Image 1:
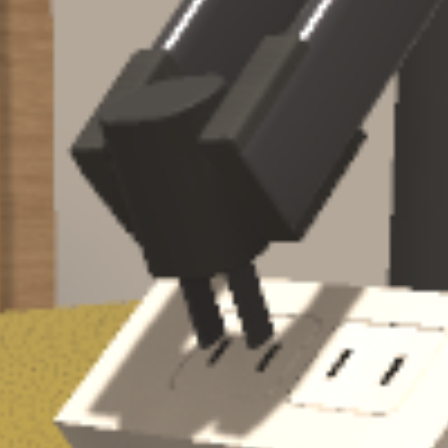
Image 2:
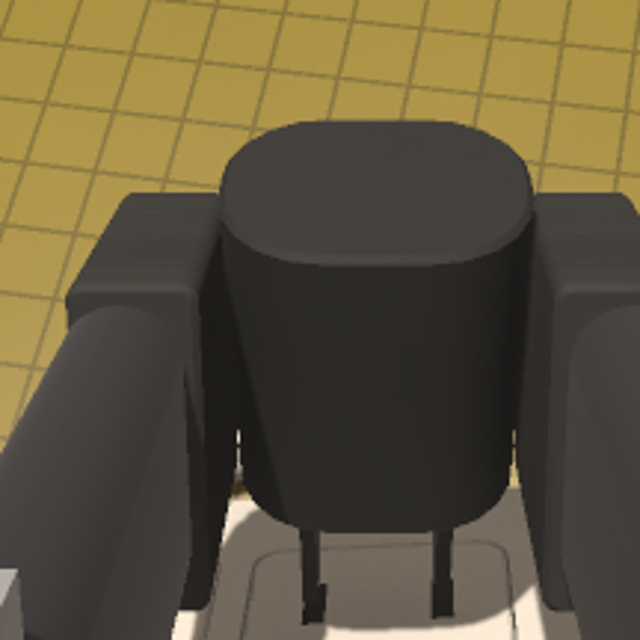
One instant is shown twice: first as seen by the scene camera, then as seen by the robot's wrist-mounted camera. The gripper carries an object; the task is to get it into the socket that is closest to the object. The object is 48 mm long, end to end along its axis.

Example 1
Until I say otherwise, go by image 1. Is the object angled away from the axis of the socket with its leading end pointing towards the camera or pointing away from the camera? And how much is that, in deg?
Towards, 14 degrees

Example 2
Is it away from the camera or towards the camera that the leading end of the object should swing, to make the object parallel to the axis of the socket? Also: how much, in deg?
Away, 14 degrees

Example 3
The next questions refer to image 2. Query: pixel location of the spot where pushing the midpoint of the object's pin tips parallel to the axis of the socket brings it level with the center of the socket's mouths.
[378, 602]

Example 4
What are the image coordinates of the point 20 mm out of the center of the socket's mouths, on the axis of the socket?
[364, 421]

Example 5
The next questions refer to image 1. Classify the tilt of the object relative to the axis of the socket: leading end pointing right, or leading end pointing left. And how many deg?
Left, 12 degrees

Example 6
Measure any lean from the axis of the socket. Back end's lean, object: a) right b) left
a

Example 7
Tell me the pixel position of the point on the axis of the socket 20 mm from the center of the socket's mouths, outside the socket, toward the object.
[197, 276]

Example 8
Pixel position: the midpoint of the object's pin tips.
[238, 343]

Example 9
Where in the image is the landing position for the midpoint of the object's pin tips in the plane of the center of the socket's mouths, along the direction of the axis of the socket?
[244, 353]

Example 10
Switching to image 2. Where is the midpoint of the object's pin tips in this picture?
[376, 579]

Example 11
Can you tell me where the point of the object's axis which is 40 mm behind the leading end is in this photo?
[376, 264]

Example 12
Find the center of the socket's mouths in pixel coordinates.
[378, 601]

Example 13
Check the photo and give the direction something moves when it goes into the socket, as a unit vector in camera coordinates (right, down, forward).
[0.07, 0.92, 0.39]

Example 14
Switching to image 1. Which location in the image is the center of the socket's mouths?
[243, 354]

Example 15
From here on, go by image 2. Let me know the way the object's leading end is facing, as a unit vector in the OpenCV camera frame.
[0.00, 0.75, 0.66]
